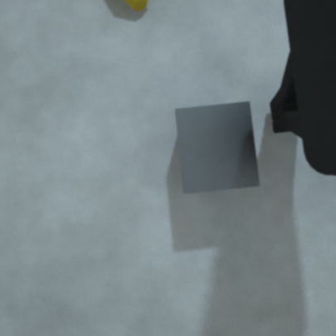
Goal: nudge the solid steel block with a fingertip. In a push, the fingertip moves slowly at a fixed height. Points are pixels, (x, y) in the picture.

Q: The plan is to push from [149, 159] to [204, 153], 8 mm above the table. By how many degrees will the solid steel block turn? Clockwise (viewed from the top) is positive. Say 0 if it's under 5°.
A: 0
